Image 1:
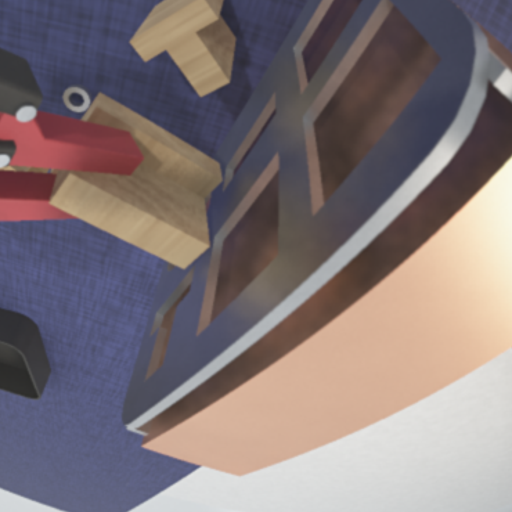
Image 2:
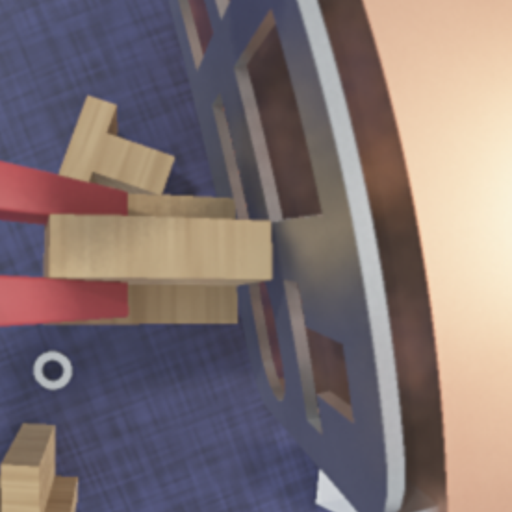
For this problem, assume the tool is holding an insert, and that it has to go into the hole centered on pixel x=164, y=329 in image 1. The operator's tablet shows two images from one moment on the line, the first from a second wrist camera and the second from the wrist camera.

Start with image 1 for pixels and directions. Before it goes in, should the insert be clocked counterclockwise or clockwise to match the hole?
clockwise
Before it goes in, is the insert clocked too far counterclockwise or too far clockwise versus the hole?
counterclockwise
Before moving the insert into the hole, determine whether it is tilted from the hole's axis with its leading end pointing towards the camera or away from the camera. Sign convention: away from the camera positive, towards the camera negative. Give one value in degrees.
+16.2
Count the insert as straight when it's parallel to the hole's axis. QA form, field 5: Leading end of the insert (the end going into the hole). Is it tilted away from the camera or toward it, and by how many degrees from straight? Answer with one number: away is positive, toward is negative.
16.2°
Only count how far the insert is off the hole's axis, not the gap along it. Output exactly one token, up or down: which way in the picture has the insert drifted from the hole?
up
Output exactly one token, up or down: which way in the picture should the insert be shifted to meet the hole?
down
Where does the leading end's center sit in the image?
(193, 222)
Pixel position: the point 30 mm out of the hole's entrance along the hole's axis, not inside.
(84, 295)
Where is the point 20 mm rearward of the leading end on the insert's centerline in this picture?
(146, 197)
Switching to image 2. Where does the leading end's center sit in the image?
(245, 257)
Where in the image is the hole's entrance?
(319, 366)
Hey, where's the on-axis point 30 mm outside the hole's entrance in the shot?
(181, 398)
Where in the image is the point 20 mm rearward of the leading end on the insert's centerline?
(168, 255)
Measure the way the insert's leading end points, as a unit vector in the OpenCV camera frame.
[0.99, 0.00, 0.16]
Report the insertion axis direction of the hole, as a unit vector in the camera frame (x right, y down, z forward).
[0.98, -0.21, -0.03]
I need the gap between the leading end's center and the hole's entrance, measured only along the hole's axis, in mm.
6
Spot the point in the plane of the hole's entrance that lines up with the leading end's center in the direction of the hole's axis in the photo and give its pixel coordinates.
(266, 253)
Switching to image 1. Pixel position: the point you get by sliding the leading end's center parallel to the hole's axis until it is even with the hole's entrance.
(208, 229)
